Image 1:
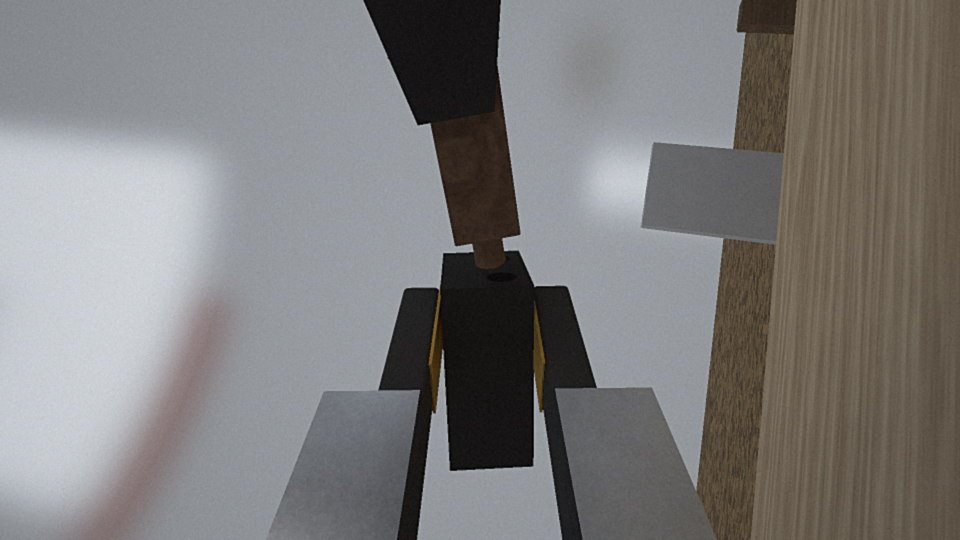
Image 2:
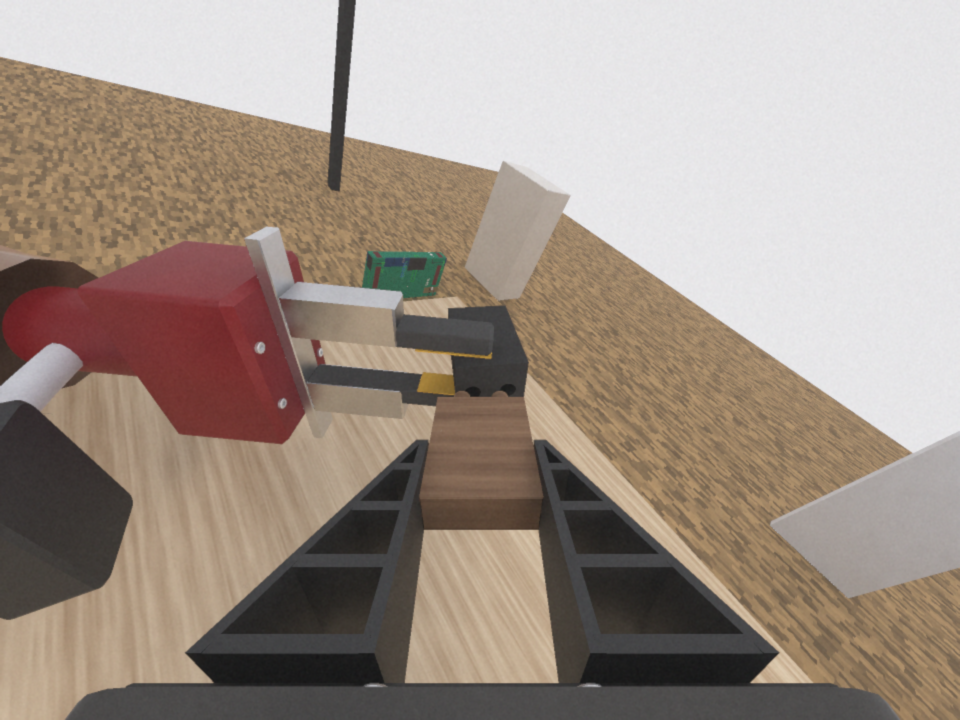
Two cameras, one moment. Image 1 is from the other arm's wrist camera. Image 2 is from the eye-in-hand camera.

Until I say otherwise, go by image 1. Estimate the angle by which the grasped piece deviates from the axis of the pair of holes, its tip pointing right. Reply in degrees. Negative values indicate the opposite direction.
8
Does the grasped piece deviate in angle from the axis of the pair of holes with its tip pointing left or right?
right
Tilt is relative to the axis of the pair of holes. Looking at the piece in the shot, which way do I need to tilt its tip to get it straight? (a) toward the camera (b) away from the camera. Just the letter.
a
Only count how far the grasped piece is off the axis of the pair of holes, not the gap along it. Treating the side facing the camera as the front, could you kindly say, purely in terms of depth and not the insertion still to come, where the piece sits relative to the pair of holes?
In front of it
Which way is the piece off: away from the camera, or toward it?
toward
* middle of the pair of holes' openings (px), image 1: (499, 267)
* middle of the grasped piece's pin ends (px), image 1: (488, 250)
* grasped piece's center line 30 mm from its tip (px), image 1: (469, 140)
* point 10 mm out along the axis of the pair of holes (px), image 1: (498, 233)
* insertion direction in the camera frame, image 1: [0.03, 0.95, 0.30]
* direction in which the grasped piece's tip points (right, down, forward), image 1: [0.16, 0.89, 0.43]
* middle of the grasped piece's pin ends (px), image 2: (480, 397)
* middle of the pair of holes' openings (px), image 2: (490, 391)
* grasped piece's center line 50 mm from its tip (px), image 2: (481, 483)
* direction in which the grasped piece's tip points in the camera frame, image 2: [0.00, -0.49, 0.87]
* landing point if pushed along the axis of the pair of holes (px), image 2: (478, 387)
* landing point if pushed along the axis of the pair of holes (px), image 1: (488, 273)
